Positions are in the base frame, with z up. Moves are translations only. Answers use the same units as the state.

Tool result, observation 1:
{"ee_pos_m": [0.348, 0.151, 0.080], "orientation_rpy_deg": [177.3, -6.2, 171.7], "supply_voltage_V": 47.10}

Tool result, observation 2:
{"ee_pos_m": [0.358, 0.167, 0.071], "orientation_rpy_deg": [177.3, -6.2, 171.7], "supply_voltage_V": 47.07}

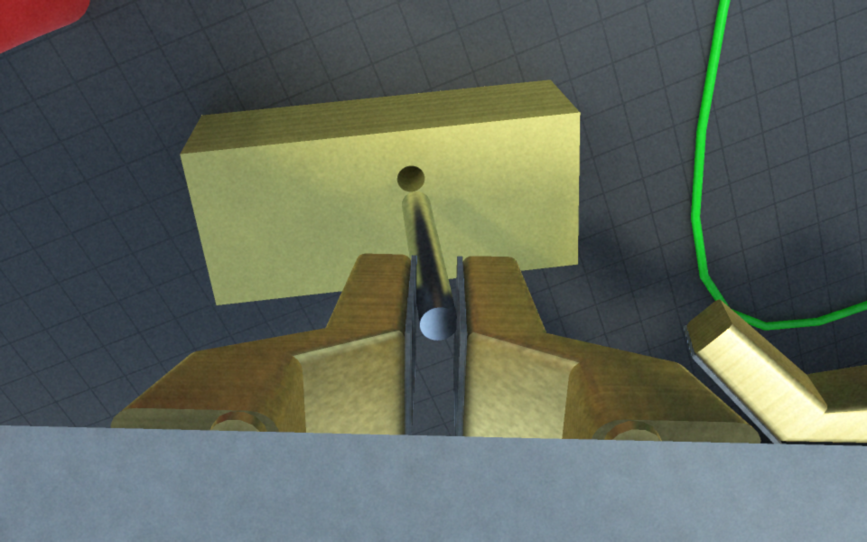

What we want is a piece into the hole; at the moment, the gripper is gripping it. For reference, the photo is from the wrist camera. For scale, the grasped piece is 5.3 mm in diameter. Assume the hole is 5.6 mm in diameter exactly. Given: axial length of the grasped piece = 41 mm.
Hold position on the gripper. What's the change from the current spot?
[0.000, 0.000, 0.000]
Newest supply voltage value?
47.07 V
